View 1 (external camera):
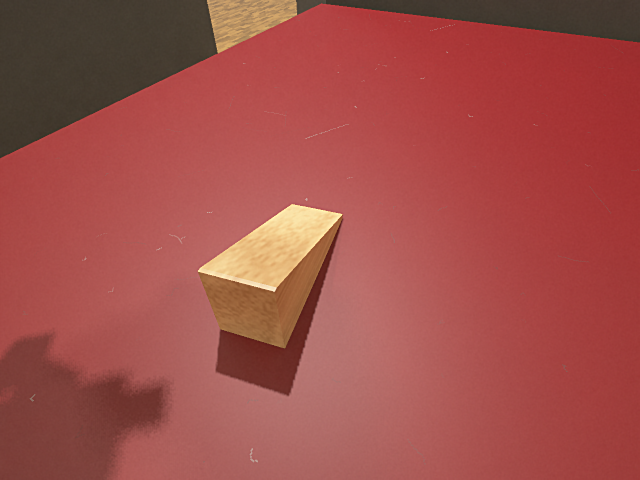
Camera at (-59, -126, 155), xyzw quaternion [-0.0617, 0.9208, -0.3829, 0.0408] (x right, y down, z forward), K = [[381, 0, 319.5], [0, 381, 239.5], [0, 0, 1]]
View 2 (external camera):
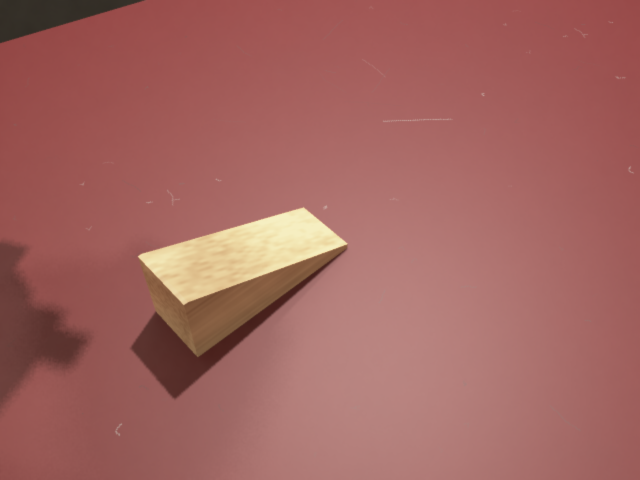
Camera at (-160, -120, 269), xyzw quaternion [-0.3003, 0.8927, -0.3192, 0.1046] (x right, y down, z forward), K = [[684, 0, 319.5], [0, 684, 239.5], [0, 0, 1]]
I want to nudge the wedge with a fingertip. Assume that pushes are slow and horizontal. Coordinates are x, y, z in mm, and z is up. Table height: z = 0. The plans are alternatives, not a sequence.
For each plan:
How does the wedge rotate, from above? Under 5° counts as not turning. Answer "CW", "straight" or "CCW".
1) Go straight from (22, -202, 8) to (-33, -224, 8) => CCW
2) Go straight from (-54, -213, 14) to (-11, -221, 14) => CW
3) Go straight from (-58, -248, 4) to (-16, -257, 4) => CCW
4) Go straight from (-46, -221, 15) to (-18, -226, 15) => CW
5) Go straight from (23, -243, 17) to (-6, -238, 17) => CCW
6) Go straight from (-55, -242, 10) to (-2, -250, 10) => CCW
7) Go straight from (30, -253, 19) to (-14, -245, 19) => straight
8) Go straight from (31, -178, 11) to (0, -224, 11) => straight
